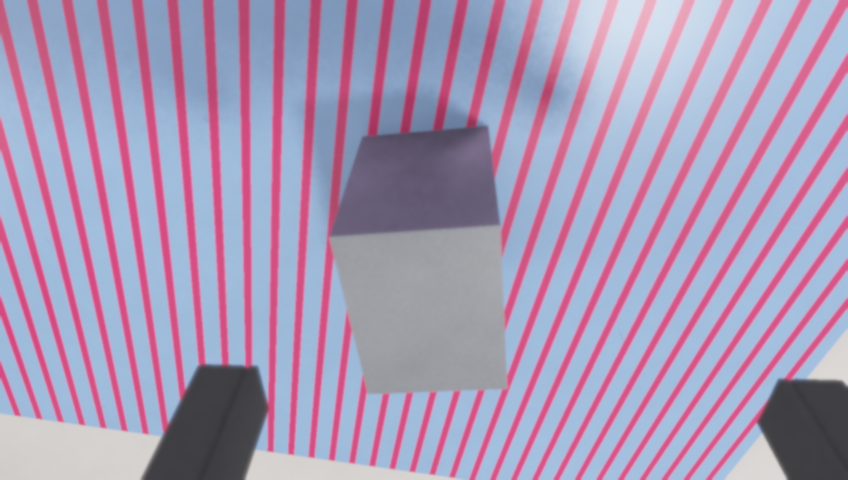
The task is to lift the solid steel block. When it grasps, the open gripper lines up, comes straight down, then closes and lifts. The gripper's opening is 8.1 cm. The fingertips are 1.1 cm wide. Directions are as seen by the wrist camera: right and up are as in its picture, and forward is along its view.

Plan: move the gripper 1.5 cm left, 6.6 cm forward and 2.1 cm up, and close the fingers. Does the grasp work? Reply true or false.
true

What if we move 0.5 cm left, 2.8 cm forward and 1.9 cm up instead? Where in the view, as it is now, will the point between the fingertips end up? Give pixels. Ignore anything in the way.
(465, 268)

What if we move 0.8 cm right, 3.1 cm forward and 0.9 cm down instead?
(525, 393)

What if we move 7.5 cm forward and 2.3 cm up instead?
(471, 244)

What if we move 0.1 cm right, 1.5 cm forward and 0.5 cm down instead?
(504, 397)

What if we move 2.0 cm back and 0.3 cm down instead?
(534, 458)

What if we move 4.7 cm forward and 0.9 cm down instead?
(480, 377)
